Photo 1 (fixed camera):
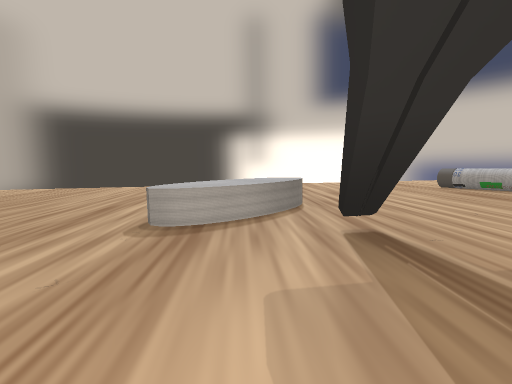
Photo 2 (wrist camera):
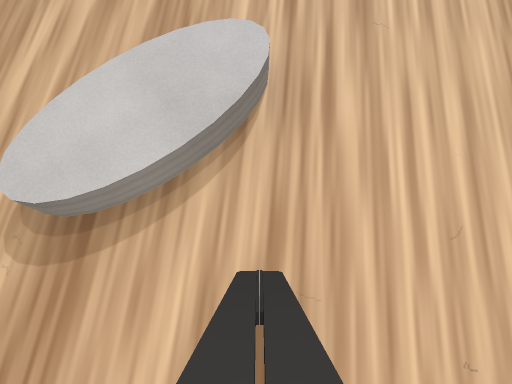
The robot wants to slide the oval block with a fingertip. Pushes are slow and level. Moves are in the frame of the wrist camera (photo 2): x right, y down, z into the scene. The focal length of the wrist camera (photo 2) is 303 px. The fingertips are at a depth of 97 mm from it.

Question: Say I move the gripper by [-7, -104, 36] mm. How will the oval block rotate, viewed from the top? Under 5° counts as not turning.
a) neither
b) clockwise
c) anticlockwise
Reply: c
